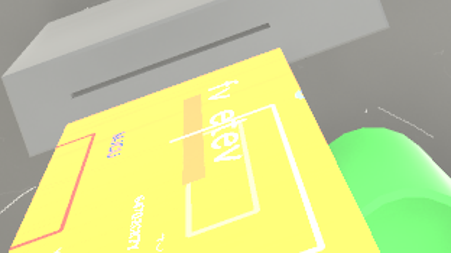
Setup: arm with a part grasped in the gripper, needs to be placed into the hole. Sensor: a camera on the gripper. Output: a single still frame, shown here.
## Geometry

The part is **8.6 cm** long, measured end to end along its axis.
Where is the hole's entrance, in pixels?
(170, 60)

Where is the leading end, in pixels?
(174, 87)

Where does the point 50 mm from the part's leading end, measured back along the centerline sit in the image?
(165, 224)

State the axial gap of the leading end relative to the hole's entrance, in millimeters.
10.4 mm

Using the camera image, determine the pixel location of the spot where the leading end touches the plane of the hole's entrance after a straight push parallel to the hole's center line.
(175, 70)

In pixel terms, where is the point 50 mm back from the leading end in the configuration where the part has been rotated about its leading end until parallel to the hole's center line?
(165, 224)

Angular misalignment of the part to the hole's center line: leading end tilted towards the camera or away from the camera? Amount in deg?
0°

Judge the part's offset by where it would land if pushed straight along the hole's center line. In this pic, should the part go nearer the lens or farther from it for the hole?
Nearer

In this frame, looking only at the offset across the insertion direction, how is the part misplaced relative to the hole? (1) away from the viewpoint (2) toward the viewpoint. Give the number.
1

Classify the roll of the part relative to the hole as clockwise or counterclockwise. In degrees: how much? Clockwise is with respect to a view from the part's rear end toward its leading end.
0°

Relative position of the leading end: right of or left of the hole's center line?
Right

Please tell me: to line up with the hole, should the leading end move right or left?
Left
